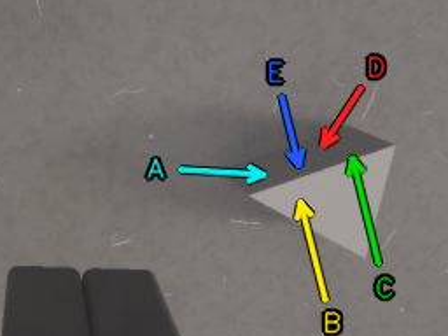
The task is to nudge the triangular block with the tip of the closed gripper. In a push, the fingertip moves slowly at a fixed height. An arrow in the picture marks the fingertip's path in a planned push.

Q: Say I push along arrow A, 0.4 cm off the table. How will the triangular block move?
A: It slides along with almost no turn.
